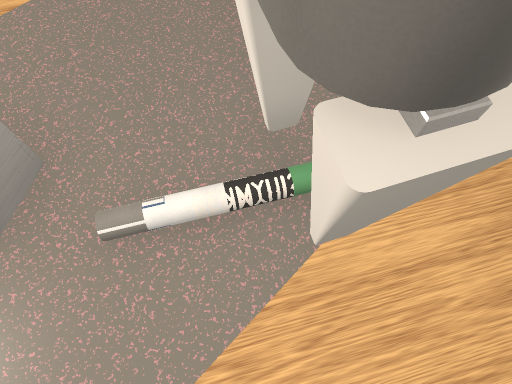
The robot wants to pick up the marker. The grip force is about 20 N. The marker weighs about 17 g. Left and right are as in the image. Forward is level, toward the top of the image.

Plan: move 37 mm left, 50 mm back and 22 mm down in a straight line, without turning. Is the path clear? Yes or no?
No
